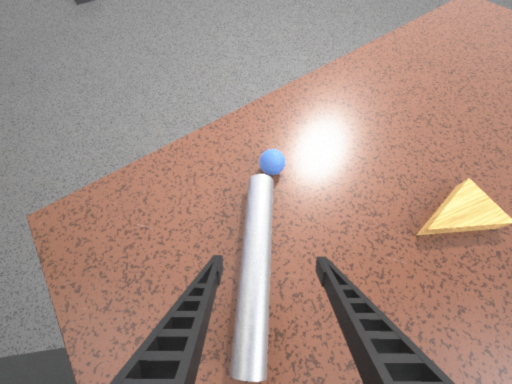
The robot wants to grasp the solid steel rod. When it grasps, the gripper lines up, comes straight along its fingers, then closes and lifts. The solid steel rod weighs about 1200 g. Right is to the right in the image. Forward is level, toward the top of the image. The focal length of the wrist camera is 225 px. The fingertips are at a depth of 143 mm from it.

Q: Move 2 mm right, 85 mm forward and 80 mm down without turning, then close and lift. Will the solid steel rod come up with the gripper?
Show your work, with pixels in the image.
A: Open fingertips: (238, 200) and (290, 200)
Their height above the table: 33 mm
Way in: clear.
The fingers overlap it by 4 mm from their tips.
They meet a corner or a slope.
That's too steep for friction to hold.
Answer: No

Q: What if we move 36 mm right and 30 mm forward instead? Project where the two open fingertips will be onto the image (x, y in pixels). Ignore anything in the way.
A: (277, 218) and (361, 219)

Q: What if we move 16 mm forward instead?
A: (224, 237) and (312, 238)
